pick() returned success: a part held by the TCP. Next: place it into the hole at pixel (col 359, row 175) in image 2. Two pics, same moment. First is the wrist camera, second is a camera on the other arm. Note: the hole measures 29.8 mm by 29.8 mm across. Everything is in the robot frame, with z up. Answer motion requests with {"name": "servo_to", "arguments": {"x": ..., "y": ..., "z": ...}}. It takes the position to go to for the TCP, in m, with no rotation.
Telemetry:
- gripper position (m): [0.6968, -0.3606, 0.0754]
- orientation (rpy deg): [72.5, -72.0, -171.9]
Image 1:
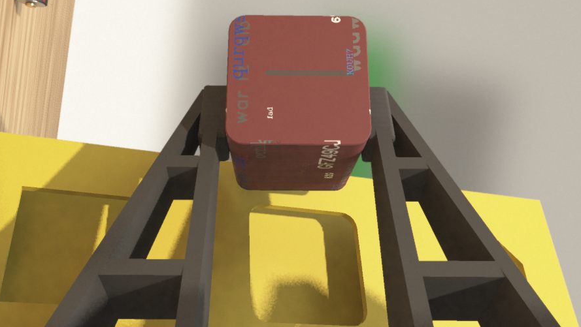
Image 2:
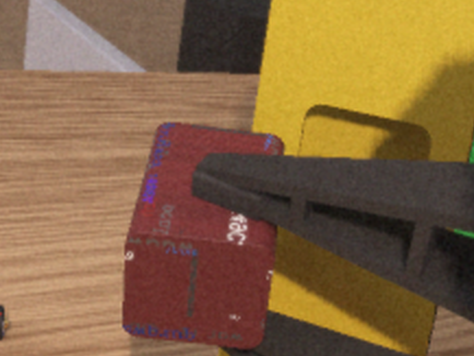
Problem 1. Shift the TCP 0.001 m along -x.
{"name": "servo_to", "arguments": {"x": 0.6958, "y": -0.3606, "z": 0.0754}}
